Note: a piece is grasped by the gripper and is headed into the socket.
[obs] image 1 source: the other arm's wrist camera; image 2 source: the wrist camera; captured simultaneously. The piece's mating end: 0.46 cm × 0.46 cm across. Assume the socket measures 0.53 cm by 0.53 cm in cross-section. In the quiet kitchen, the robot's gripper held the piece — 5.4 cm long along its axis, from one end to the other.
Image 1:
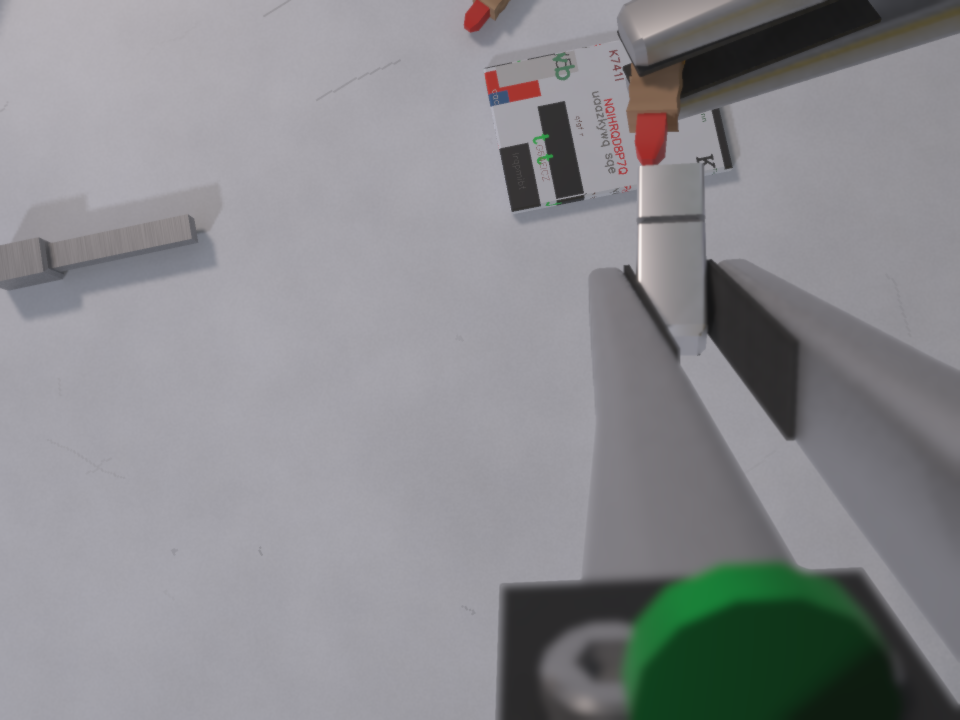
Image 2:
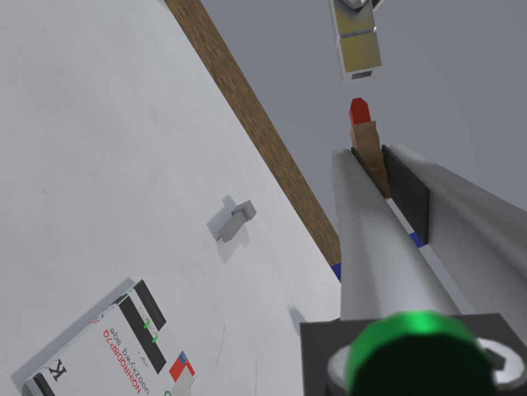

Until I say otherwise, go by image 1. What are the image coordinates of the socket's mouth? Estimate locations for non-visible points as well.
(670, 182)
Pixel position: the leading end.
(648, 162)
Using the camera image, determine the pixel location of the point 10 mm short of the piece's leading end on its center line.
(653, 110)
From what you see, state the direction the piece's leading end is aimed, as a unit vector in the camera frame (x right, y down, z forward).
[-0.14, 0.94, -0.31]
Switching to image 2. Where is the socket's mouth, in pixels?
(361, 75)
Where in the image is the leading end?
(356, 99)
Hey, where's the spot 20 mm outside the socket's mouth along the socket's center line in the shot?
(374, 149)
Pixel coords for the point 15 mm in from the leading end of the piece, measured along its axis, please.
(367, 152)
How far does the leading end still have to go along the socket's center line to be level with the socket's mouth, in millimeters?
5.3 mm
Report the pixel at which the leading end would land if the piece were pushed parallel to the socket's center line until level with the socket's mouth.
(352, 80)
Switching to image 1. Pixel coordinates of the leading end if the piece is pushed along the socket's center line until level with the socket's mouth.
(648, 190)
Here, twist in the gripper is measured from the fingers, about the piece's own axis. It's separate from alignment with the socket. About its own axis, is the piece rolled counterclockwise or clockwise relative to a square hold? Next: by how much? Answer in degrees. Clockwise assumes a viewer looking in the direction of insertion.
1° counterclockwise
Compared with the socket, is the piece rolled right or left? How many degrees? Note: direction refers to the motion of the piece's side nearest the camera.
2° left
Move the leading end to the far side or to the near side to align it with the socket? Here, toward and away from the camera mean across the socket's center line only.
Near side
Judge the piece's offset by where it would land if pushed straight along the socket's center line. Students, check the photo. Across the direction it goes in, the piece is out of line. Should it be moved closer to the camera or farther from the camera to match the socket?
Closer
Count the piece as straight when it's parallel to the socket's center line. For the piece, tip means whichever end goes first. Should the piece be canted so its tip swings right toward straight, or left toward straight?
Right
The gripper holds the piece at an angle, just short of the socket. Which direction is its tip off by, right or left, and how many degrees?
Left, 4 degrees
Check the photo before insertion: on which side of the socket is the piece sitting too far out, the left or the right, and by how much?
The left, 3.4 mm
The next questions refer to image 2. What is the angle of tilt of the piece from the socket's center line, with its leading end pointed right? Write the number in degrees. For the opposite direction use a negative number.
-2
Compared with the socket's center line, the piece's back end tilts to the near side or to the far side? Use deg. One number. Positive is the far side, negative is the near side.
-4
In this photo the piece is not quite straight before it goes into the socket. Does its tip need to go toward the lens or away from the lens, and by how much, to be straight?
Toward the lens, 4°
